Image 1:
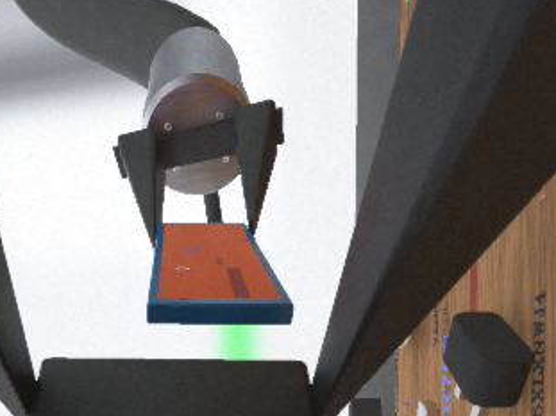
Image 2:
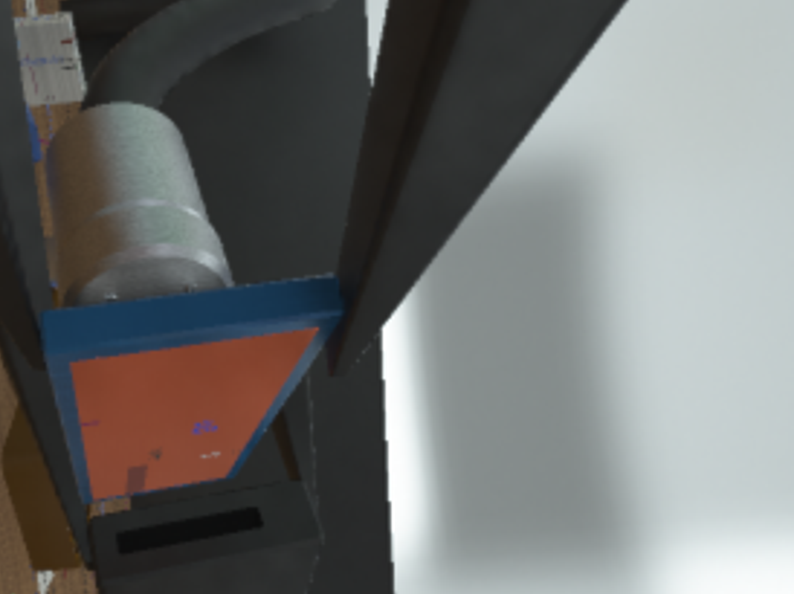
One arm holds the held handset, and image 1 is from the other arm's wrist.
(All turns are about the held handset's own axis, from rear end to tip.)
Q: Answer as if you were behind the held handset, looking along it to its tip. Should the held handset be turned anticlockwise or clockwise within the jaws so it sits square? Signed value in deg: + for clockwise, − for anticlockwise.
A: +12

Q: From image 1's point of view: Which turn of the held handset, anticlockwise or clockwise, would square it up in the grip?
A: anticlockwise

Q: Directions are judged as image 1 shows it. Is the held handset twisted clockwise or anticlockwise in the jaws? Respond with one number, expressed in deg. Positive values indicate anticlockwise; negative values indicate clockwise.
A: -12

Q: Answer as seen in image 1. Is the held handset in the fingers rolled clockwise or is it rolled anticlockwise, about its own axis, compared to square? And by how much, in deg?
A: clockwise, 12°
